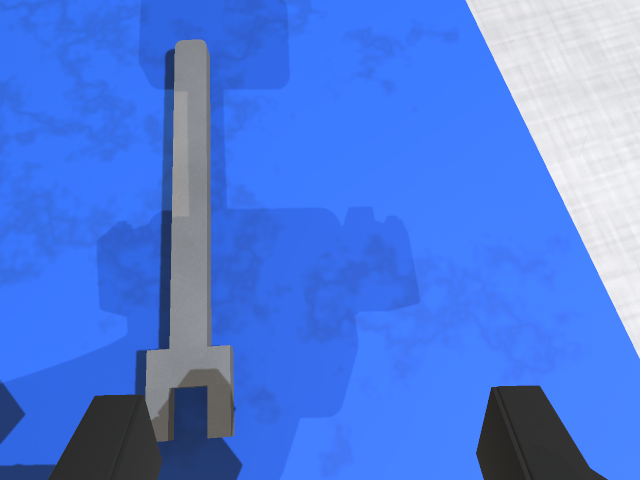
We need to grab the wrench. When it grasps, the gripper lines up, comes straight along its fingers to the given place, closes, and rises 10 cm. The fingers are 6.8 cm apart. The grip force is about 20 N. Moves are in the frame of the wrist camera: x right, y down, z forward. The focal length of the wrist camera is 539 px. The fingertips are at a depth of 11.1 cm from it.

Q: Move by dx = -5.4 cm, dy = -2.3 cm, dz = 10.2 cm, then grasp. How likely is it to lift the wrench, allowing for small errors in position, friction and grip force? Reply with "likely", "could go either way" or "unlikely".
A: likely

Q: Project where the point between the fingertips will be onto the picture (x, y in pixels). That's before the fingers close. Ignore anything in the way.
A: (183, 277)

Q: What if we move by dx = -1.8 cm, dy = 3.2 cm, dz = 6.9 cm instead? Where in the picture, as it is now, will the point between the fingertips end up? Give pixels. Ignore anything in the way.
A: (266, 448)

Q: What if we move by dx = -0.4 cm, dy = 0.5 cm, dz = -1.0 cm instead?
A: (298, 472)
